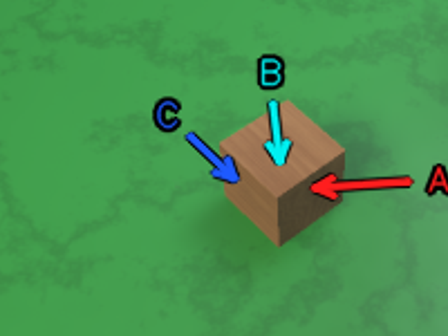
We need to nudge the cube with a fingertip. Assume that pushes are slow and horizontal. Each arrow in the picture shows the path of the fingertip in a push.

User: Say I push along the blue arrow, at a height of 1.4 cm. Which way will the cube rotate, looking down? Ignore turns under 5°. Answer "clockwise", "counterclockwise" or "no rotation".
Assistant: counterclockwise
